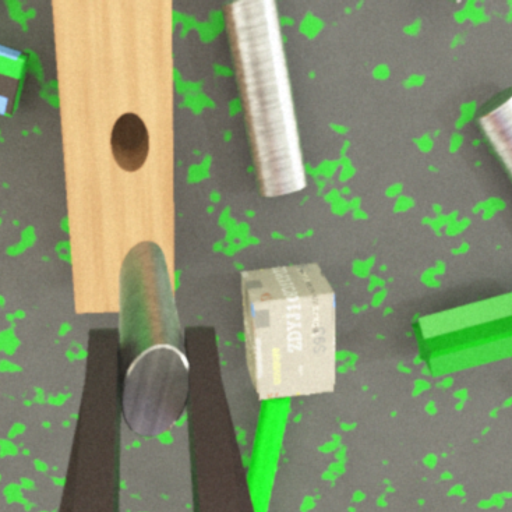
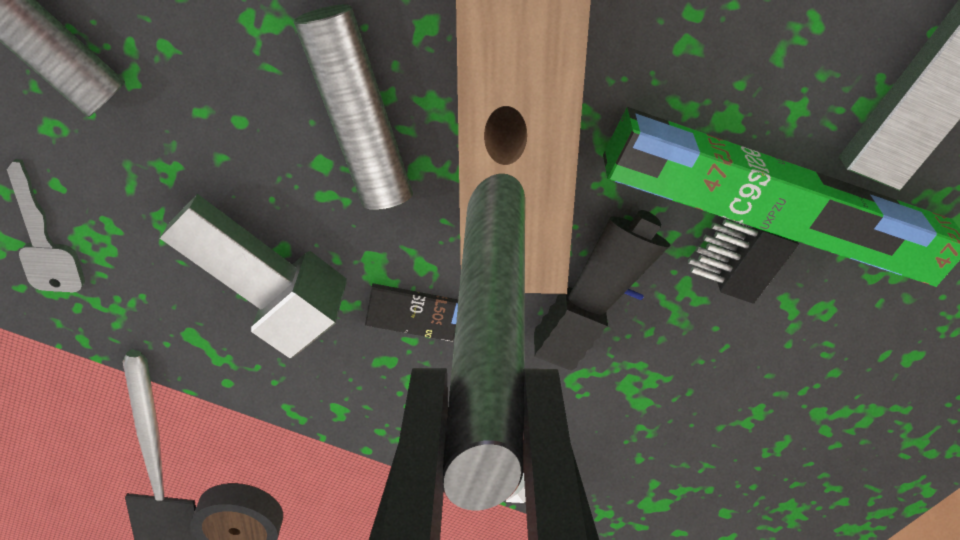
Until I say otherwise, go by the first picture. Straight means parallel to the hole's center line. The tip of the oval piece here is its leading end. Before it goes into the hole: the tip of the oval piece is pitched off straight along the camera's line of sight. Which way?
Away from the lens
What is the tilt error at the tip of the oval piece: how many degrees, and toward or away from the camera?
5° away from the camera
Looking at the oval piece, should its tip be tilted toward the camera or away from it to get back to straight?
toward
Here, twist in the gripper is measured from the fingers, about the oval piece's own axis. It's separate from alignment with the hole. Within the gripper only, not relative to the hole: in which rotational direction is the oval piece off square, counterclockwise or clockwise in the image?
Clockwise
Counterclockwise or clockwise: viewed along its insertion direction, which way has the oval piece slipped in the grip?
It has slipped clockwise in the grip.
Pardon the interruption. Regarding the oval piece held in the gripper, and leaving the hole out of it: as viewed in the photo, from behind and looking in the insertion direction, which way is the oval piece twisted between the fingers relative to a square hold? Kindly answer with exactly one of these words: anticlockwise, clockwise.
clockwise
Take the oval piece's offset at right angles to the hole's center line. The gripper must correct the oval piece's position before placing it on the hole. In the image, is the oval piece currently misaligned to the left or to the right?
To the right
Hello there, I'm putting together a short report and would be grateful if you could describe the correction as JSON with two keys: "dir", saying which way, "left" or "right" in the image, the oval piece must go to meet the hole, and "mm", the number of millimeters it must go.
{"dir": "left", "mm": 1.4}
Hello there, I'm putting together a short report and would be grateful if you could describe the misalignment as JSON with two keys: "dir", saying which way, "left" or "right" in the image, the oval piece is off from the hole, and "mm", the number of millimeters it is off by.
{"dir": "right", "mm": 1.4}
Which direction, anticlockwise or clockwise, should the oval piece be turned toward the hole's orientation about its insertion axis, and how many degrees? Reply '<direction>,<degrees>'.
anticlockwise,14
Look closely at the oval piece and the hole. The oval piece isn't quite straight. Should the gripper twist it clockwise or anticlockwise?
anticlockwise
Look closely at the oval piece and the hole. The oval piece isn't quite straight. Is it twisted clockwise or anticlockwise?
clockwise
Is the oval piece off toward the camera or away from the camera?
away from the camera
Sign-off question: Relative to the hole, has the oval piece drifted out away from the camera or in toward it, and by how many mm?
Out away from the camera, 16.4 mm
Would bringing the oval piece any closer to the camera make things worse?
No
